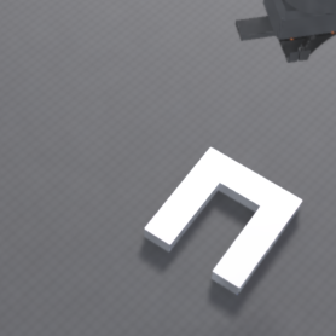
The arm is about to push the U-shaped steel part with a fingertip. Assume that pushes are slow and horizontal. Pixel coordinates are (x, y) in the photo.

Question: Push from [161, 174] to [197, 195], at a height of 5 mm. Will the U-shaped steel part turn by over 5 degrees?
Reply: No.
